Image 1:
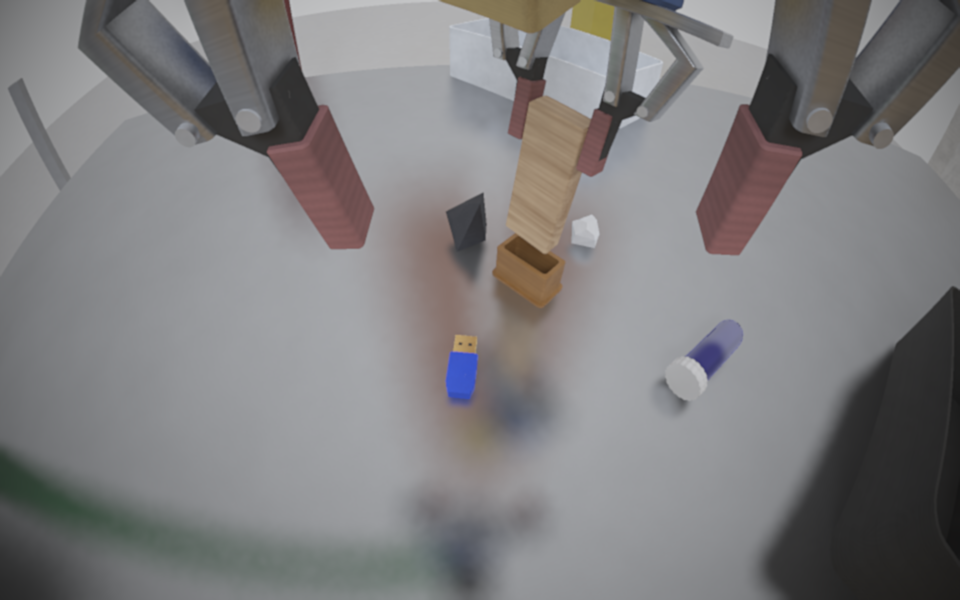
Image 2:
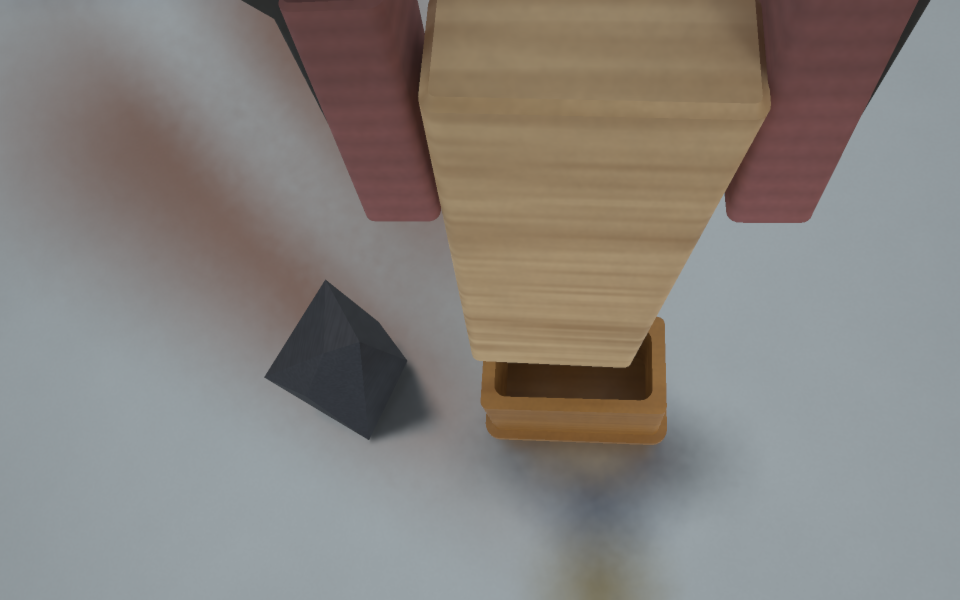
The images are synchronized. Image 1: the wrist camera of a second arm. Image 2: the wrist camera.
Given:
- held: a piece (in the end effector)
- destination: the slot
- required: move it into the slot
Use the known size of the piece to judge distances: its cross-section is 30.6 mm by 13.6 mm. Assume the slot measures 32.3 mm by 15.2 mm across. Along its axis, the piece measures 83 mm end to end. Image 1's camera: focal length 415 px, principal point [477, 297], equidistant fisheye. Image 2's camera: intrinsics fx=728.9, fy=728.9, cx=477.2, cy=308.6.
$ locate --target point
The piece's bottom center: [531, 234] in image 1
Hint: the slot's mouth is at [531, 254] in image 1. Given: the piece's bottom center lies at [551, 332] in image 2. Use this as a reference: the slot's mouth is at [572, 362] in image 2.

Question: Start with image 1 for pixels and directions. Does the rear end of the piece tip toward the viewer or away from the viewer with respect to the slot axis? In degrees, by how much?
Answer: toward, 3 degrees
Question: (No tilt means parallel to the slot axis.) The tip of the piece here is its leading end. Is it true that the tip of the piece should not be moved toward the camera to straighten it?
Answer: No
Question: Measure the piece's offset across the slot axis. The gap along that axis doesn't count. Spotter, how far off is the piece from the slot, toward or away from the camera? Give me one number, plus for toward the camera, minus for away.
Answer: -4.3 mm
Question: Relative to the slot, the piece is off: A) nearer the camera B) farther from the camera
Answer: B
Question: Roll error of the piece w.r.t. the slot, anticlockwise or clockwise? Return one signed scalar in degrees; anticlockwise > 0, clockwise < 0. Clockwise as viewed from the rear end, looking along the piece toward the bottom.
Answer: 0
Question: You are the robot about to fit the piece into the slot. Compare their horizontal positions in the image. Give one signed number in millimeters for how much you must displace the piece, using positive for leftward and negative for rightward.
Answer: -1.7 mm
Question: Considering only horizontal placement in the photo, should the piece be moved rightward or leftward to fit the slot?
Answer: It should be moved rightward.
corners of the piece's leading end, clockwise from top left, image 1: [506, 226], [519, 216], [556, 243], [544, 253]
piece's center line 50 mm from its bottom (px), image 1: [549, 167]
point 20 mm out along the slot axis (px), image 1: [535, 229]
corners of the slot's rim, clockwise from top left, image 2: [497, 326], [651, 328], [652, 400], [493, 396]
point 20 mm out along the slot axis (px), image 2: [569, 332]
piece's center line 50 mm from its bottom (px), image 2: [568, 215]
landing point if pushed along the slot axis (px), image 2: [554, 349]
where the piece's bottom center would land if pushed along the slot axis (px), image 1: [529, 248]
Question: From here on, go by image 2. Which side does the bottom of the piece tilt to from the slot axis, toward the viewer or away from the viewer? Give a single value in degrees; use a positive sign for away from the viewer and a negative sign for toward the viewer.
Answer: +1
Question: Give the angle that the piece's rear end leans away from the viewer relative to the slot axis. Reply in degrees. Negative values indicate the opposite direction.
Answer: -1
